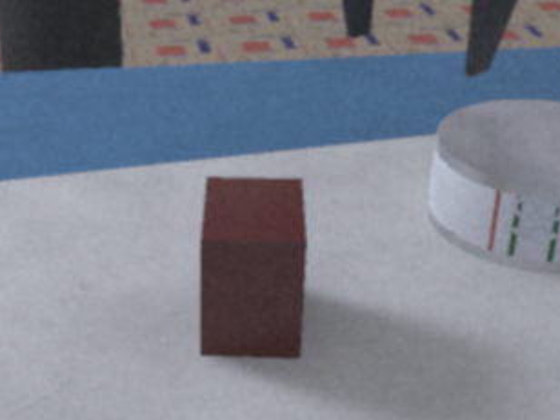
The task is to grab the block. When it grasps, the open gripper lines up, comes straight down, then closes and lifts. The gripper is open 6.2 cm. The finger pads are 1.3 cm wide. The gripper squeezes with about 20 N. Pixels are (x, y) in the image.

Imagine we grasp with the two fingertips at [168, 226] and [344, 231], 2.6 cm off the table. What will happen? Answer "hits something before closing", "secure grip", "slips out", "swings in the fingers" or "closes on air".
secure grip
